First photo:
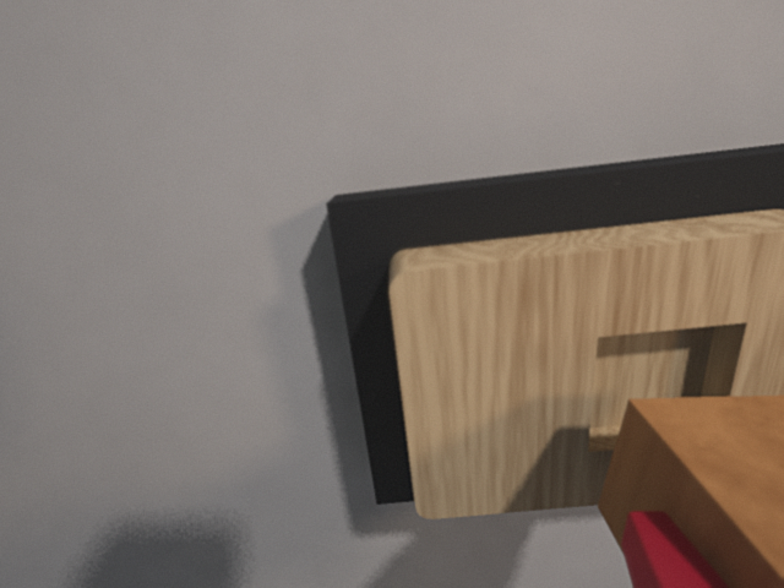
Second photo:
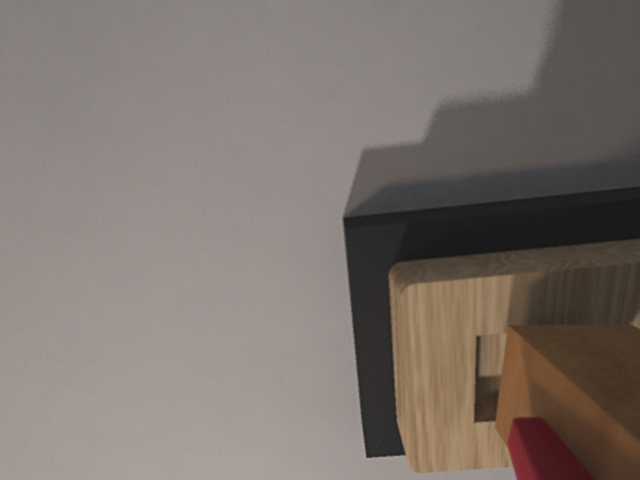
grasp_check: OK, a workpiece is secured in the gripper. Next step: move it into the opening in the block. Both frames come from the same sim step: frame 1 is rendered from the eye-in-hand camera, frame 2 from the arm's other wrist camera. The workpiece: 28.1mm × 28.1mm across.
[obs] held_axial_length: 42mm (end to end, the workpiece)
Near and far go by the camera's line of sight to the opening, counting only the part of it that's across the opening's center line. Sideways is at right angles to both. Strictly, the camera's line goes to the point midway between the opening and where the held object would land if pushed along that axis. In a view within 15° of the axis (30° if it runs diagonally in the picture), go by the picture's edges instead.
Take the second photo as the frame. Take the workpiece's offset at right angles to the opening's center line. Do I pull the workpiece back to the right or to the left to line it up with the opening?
left
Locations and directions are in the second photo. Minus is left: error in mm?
6 mm
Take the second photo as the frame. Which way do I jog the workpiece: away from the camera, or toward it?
away
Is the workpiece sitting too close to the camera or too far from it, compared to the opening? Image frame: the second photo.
Too close
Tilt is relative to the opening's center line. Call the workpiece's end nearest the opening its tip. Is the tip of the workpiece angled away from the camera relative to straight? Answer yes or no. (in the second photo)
yes
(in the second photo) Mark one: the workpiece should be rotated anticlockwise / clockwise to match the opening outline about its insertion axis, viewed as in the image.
anticlockwise
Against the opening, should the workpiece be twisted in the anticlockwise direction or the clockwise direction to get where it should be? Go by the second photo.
anticlockwise
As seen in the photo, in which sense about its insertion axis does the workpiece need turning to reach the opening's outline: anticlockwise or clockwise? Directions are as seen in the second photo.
anticlockwise
